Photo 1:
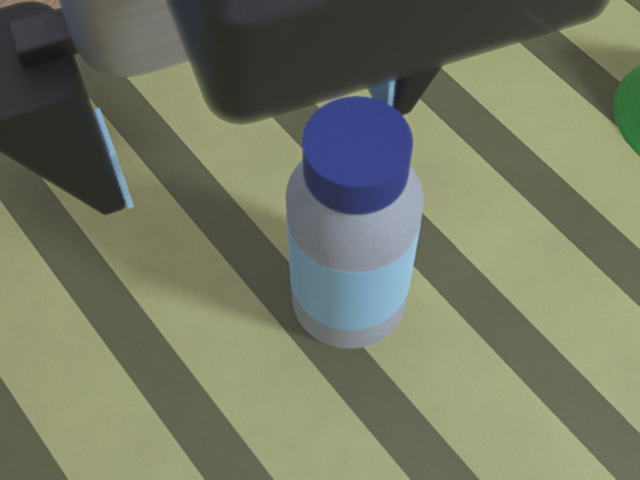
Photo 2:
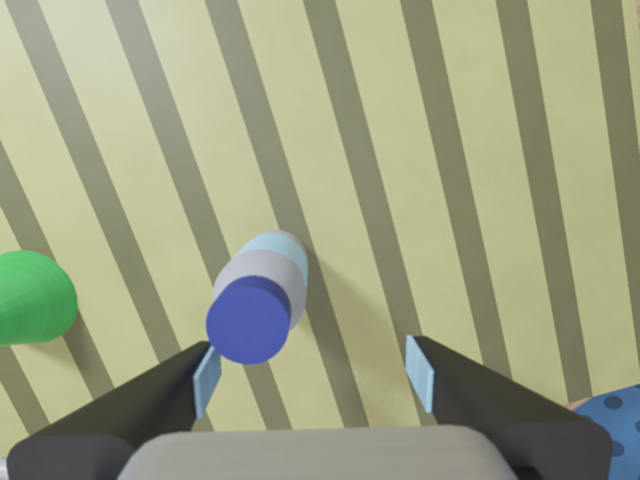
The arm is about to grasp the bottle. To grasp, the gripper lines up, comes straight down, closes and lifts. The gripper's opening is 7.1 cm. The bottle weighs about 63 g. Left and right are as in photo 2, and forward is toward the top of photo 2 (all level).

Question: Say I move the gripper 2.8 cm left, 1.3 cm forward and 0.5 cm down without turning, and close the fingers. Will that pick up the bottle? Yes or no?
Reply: Yes

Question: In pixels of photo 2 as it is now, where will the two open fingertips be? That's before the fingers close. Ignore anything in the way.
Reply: (150, 319) and (333, 315)

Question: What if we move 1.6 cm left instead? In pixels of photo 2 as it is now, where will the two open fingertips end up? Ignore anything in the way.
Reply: (177, 357) and (363, 353)

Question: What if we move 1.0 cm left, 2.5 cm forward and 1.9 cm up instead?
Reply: (168, 316) and (394, 311)

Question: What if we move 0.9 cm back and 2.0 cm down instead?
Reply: (233, 352) and (393, 349)

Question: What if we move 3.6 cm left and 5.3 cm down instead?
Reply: (178, 305) and (312, 303)

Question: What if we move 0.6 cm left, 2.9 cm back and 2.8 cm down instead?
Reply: (227, 382) and (375, 379)

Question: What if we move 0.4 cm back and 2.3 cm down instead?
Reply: (235, 337) and (391, 334)

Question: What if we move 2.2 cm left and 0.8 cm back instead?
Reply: (163, 376) and (347, 372)

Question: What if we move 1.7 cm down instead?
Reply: (231, 336) and (395, 332)
